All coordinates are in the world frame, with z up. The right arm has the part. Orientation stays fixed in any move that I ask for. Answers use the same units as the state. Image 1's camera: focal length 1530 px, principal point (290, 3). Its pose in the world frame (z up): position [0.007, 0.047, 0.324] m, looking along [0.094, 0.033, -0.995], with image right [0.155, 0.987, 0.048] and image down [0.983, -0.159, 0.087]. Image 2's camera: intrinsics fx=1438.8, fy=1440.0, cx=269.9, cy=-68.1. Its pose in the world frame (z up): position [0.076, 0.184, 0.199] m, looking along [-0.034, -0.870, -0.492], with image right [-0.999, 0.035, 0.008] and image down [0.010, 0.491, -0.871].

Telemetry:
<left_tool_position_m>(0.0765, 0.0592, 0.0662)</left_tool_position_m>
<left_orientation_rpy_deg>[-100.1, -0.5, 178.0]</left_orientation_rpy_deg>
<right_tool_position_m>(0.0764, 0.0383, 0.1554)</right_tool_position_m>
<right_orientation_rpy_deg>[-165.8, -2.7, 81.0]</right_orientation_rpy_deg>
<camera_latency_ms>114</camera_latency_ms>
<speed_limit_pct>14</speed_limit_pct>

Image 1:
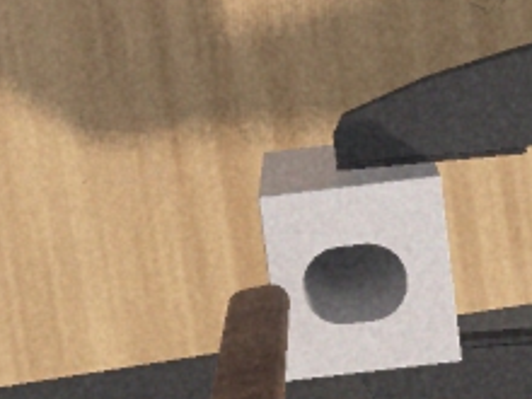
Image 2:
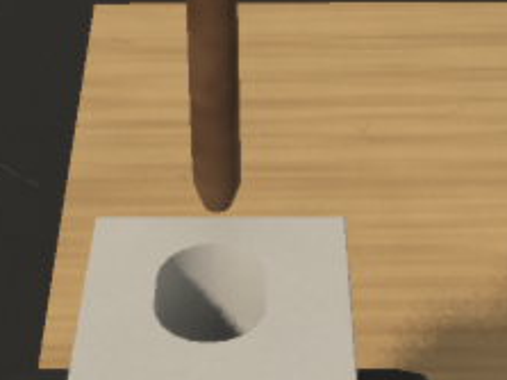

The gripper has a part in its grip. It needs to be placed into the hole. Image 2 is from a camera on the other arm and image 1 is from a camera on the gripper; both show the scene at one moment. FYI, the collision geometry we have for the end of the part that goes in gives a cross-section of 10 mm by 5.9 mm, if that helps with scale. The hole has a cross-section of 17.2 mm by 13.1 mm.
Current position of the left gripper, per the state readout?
(0.0765, 0.0592, 0.0662)

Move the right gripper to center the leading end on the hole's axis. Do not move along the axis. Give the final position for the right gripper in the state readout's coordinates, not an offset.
(0.0771, 0.0539, 0.1563)
